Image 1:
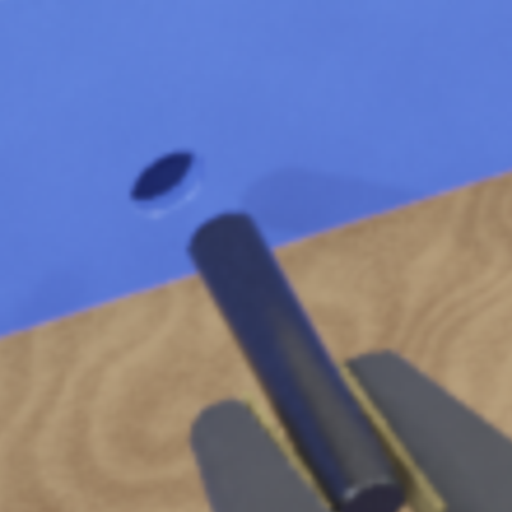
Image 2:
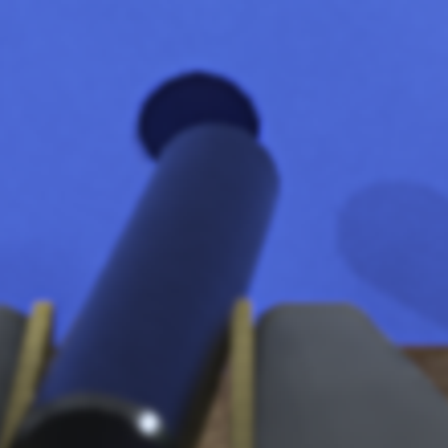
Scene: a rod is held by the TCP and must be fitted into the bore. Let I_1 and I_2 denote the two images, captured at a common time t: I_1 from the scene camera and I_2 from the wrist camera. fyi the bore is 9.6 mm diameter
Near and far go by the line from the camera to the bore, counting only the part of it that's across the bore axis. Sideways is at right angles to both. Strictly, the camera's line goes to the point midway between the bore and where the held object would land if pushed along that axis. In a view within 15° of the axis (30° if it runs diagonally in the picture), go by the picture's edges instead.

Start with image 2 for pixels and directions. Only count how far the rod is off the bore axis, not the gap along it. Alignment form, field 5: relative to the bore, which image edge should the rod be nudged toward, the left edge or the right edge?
Left edge
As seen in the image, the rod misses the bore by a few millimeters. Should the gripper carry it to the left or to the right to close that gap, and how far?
To the left, 2 mm
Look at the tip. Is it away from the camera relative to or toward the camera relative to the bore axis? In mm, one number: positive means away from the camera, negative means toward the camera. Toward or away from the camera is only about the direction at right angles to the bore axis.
0
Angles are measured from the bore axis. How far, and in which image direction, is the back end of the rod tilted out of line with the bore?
7° to the left
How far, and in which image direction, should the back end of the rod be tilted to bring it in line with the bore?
7° to the right
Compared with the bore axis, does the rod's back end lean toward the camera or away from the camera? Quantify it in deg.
1° toward
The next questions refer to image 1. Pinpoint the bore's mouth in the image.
(167,183)
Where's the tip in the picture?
(221,237)
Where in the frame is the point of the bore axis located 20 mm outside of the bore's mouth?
(243,288)
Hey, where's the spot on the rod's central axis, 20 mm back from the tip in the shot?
(280,345)
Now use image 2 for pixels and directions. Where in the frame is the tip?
(218,183)
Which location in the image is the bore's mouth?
(199,135)
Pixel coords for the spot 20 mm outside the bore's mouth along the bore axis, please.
(192,228)
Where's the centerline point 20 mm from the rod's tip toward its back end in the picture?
(177,280)
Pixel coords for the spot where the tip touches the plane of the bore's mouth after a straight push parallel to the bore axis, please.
(220,134)
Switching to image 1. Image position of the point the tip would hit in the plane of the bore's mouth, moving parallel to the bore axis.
(179,179)
